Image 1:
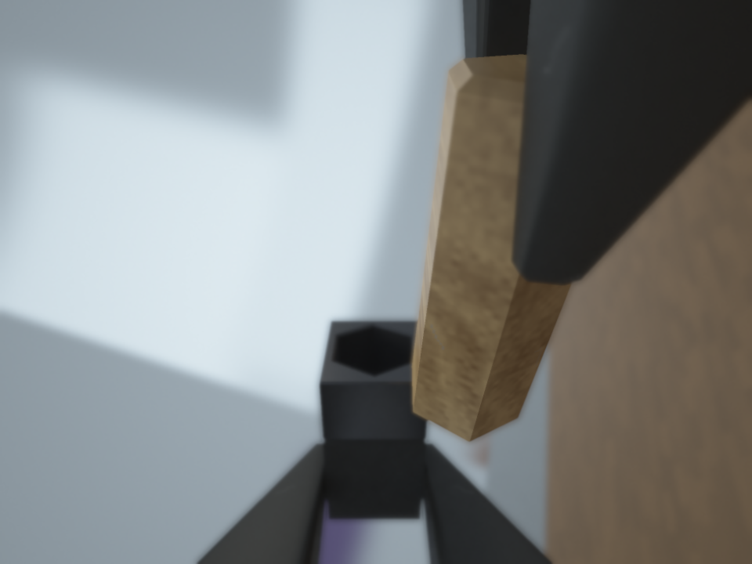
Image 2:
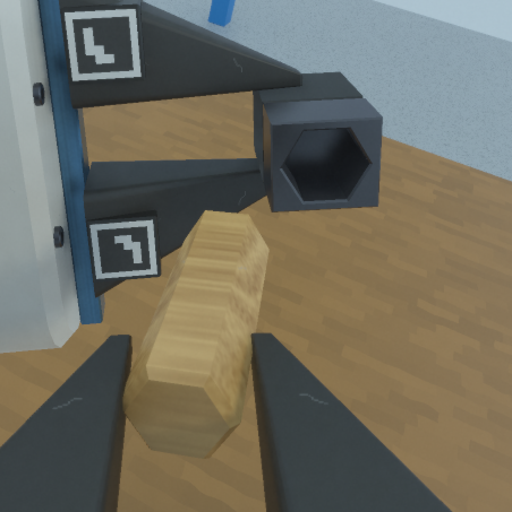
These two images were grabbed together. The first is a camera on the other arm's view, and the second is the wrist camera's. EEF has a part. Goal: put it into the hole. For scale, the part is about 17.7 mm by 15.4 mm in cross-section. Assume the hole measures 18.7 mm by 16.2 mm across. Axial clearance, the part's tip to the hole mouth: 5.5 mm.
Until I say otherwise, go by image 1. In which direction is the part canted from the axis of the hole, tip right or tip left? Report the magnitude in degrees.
left, 3°

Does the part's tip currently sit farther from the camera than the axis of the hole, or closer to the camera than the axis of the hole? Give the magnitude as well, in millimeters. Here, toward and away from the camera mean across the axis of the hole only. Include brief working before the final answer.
Image 1: tip at (460, 395), hole at (374, 347)
Image 2: tip at (227, 241), hole at (326, 166)
Let g be the gap along the axis, d the offset away from image 1's camera, and s the offset to the right in image 1
s ≈ 15.7 mm
In image 1 it looks -7.5 mm out along the axis: 0.83 g + 0.55 d - 0.06 s = -7.5
In image 2 it looks -25.4 mm across the axis (right is positive): 0.84 d - 0.54 s = -25.4
Solving: g = 5.4 mm, d = -20.1 mm
Answer: closer, 20.1 mm

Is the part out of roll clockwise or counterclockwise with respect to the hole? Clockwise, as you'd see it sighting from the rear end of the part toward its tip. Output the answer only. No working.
clockwise

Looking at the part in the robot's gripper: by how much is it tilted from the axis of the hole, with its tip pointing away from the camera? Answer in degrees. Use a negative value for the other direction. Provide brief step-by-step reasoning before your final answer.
If it were straight, the part would be seen about 51° from end-on
It's seen about 40° from end-on
Its rear end leans 51 - 40 = 11° closer to the camera, so its tip points farther from the camera
Answer: +11
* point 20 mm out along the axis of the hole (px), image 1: (374, 257)
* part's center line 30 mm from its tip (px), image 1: (502, 226)
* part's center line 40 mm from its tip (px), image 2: (185, 387)
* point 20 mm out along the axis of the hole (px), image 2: (350, 210)
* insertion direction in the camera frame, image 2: [-0.03, -0.32, 0.95]
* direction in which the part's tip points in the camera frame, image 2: [0.18, -0.35, 0.92]
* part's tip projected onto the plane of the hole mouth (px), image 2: (225, 228)
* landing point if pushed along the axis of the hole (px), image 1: (457, 422)
